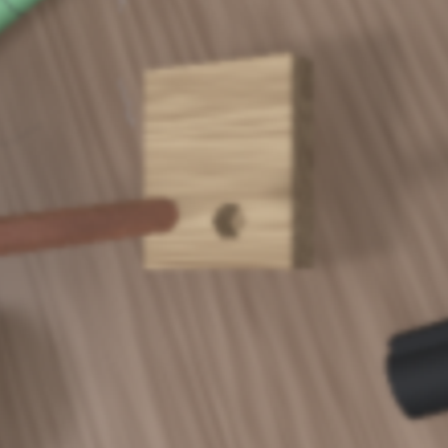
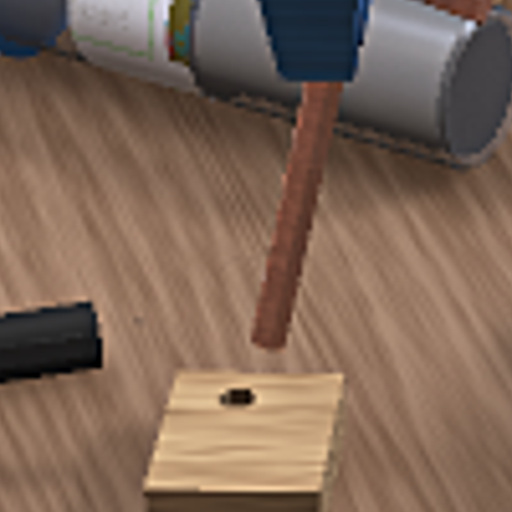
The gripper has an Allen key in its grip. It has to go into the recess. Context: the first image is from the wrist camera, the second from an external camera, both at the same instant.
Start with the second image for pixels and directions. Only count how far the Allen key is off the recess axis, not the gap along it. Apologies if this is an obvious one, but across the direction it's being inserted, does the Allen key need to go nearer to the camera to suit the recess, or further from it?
further
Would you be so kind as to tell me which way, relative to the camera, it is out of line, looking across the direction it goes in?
Toward the camera
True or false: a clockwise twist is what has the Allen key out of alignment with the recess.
True
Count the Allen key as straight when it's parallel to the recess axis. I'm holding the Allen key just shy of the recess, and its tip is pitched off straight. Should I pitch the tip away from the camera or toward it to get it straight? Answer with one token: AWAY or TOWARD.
AWAY
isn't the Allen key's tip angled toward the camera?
yes
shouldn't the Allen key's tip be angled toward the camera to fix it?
no
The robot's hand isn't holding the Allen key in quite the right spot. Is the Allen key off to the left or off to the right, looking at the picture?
It's off to the right.
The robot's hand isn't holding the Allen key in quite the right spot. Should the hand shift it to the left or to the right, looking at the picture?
It should shift it to the left.
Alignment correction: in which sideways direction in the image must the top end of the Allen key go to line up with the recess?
Left
